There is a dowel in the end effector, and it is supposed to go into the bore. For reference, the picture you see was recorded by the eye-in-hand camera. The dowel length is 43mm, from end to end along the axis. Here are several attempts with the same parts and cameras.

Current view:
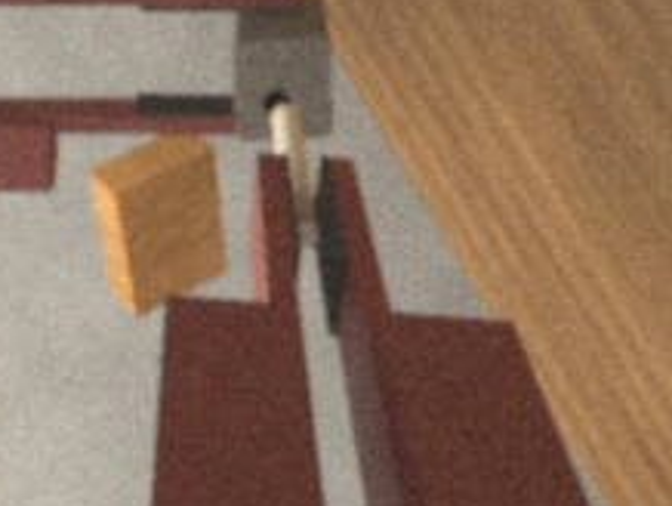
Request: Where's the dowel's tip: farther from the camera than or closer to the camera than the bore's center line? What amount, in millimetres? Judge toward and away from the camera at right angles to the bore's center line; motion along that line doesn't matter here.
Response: 2.0 mm closer
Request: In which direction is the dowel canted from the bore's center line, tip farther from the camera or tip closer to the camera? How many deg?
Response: 0°

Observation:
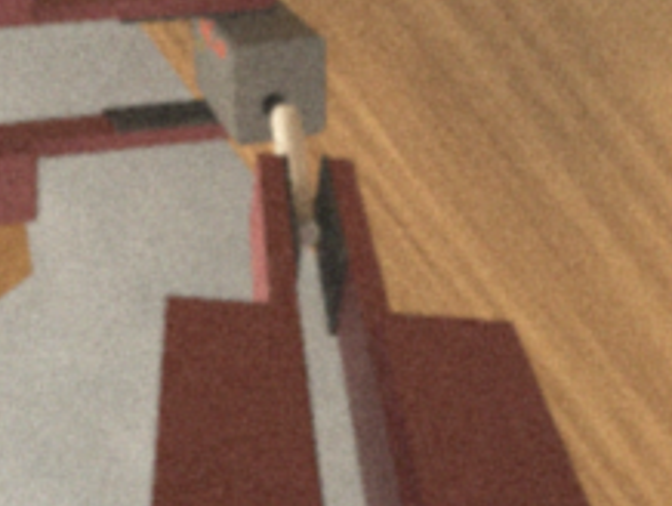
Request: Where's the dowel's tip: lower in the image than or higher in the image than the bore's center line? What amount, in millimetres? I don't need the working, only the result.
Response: 2.2 mm higher
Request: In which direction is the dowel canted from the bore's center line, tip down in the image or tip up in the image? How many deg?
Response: 0°
